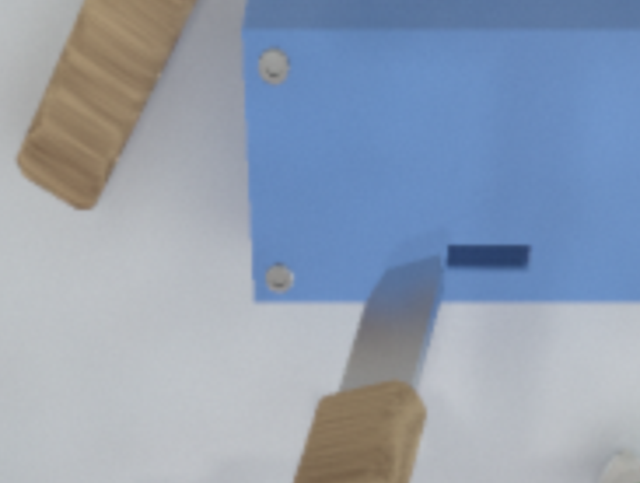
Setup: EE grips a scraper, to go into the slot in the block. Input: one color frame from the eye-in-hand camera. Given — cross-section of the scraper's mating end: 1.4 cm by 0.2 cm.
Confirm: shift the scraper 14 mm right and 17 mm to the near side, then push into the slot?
No. That move goes the wrong way. Swing the scraper's rear end 17.5 deg right and 11.5 deg to the near side, pivoting on its tip. Twist it 27.0 deg clockwise, as seen from its rear end. Move the scraper 14 mm right and 17 mm to the far side. Then guide it straight in.
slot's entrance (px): (487, 257)
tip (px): (413, 264)
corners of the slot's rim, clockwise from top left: (448, 246), (530, 246), (527, 268), (446, 268)
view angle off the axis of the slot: 25.2 deg
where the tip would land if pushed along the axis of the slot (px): (403, 195)
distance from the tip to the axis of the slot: 22 mm
